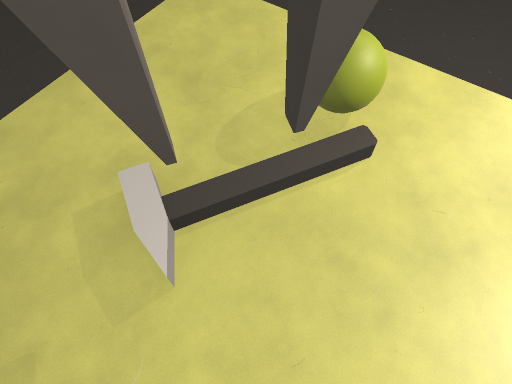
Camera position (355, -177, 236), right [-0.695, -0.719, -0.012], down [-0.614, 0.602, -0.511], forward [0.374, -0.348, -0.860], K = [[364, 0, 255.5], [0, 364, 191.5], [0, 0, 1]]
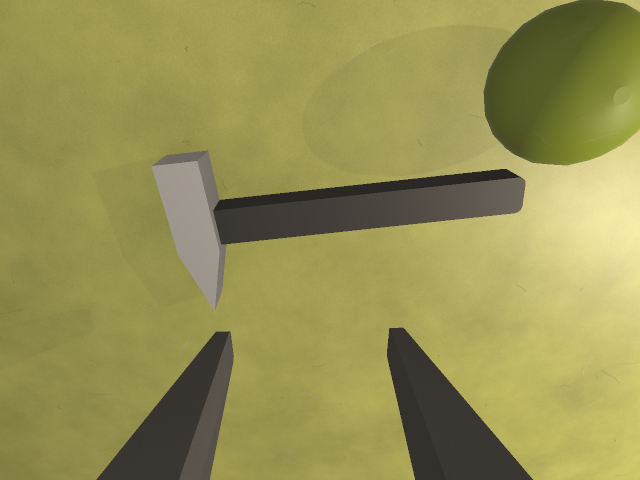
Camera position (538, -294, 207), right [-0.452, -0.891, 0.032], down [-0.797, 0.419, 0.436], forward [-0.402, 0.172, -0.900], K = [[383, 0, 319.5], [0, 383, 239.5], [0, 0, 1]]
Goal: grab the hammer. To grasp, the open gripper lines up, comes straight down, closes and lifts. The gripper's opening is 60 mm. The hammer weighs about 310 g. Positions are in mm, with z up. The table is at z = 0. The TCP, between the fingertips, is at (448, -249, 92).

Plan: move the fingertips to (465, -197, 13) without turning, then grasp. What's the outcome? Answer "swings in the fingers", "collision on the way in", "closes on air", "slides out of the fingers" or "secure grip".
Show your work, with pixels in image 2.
Open fingertips: (163, 264) and (267, 263)
Their height above the table: 13 mm
Way in: clear.
The fingers overlap it by 10 mm from their tips.
Width at the pads: 19 mm
Once gripped, the pads press on it about 15° from head-on.
Weight: about 310 g
Center of mass: (216, 219), 28 mm horizontally from the middle of where it's gripped
The pads can hold that.
Answer: secure grip

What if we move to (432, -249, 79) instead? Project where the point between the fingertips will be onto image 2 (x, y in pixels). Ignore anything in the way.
(327, 349)

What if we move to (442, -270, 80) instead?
(363, 313)

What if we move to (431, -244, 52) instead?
(317, 316)

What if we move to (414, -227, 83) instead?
(302, 400)
